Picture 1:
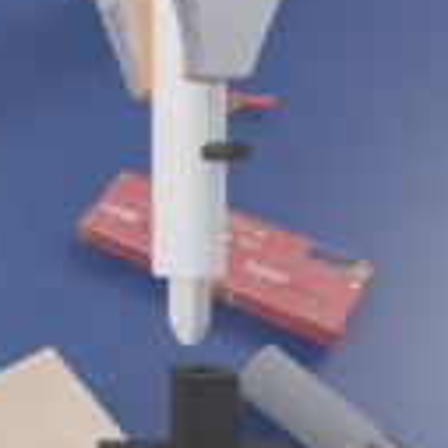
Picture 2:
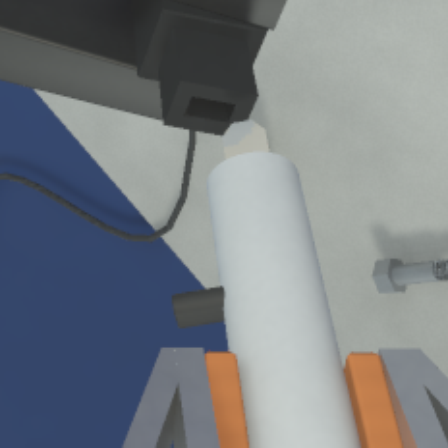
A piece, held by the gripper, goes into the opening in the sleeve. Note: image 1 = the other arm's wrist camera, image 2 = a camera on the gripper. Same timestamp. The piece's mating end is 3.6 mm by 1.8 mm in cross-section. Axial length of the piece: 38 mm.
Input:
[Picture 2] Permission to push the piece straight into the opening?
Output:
No. Twist the piece 28° clockwise, as seen from its back end. Shift the piece 2.5 mm left. Then guide it straight in.
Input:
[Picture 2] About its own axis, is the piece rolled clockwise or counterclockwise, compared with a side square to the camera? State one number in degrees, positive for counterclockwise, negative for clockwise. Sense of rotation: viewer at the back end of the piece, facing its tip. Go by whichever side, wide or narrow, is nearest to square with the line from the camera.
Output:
2
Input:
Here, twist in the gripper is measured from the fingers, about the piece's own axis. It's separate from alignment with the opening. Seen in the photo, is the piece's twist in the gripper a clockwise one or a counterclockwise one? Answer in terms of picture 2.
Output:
It's a counterclockwise twist.
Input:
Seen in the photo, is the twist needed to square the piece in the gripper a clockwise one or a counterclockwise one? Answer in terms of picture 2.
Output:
It's a clockwise twist.
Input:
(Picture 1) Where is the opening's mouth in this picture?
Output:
(203, 370)
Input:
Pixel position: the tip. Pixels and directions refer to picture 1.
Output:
(189, 343)
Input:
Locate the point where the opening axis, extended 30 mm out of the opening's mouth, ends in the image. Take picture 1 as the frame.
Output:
(202, 43)
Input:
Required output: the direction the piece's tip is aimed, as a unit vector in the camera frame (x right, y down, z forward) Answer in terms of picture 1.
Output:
[0.00, 1.00, -0.03]
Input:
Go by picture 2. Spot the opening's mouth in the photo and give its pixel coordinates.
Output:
(210, 110)
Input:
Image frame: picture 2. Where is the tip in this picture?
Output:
(242, 125)
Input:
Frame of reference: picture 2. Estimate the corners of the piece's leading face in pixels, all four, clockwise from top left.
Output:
(231, 123), (251, 119), (253, 127), (233, 130)
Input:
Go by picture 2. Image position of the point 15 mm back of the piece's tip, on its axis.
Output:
(267, 265)
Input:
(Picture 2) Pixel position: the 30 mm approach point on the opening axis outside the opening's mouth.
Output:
(257, 424)
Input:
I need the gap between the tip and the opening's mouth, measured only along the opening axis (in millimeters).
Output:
2.2
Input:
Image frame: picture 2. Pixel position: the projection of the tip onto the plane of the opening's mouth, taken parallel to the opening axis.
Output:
(239, 107)
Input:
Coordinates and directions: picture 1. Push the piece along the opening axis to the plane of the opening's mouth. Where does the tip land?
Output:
(189, 366)
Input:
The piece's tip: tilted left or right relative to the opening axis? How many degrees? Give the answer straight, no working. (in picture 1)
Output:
0°
